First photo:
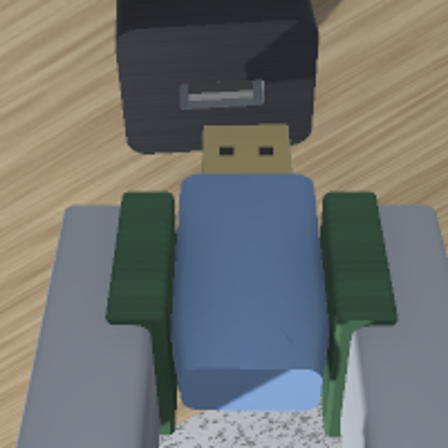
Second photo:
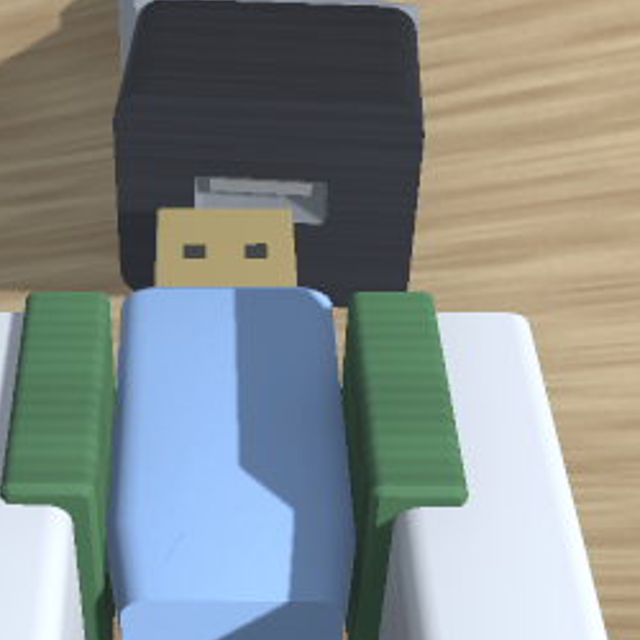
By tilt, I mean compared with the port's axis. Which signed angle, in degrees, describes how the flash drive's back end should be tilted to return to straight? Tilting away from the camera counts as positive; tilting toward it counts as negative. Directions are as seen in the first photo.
+4°

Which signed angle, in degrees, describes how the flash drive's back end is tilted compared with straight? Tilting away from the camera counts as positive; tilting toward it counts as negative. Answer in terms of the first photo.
-4°

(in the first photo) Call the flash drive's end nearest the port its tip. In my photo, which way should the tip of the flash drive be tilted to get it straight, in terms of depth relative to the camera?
Toward the camera

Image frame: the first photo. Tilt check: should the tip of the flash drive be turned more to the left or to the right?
left

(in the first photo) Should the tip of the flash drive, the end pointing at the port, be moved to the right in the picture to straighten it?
No

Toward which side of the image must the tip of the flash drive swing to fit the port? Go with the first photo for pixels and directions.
Left

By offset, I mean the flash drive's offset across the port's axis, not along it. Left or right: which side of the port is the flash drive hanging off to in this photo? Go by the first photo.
right

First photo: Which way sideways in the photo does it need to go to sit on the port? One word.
left

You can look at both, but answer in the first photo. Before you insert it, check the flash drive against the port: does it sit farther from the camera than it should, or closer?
Farther

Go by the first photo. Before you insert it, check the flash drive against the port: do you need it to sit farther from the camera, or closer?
Closer
